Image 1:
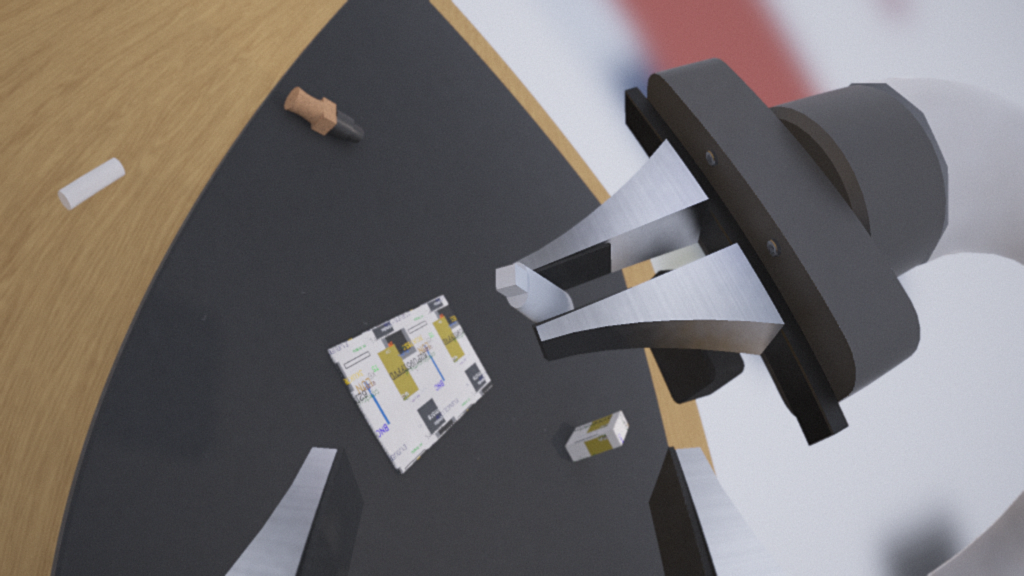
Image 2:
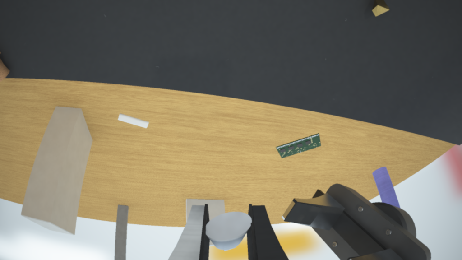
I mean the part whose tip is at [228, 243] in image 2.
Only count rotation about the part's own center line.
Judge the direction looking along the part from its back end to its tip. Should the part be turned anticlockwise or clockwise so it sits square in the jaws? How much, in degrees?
Clockwise, 17 degrees

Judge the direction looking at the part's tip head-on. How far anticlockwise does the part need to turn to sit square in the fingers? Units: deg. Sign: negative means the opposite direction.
17
